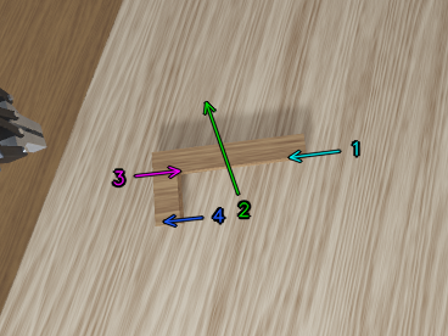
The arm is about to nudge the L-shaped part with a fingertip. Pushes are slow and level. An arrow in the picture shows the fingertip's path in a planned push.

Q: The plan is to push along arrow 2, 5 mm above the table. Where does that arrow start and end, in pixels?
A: From [238, 194] to [206, 102]

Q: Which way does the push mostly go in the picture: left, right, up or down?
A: up

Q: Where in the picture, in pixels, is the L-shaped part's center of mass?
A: [215, 166]

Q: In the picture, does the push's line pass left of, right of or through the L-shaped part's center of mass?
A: Right of it

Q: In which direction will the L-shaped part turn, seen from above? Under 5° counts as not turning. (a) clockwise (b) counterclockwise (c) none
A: b
